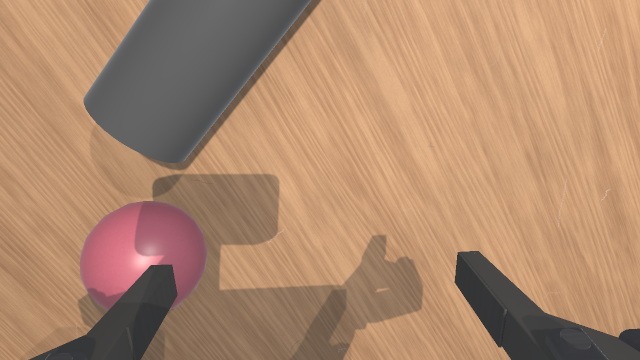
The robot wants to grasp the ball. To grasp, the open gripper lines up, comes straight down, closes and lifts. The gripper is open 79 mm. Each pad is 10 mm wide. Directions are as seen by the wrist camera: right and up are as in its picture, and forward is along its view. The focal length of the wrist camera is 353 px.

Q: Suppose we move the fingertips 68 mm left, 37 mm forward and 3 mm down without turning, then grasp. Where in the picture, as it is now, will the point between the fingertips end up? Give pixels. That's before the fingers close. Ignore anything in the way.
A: [142, 256]

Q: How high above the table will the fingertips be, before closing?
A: 28 mm

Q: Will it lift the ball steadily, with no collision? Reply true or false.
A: true

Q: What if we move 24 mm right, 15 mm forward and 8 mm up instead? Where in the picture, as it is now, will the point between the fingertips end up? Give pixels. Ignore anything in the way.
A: [390, 236]

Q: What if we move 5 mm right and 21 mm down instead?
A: [333, 347]

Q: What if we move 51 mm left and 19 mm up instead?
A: [134, 206]

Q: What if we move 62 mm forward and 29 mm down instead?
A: [317, 301]
